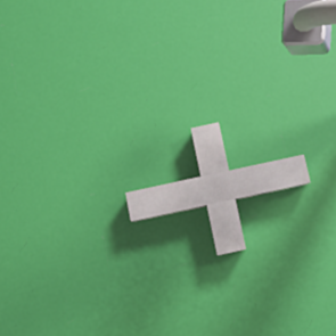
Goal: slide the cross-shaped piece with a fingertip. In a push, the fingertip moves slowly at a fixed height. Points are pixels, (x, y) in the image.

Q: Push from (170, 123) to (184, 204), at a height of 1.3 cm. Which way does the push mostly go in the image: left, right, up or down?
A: down

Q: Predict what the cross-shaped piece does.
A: It slides, and turns counterclockwise by about 20° (seen from above).
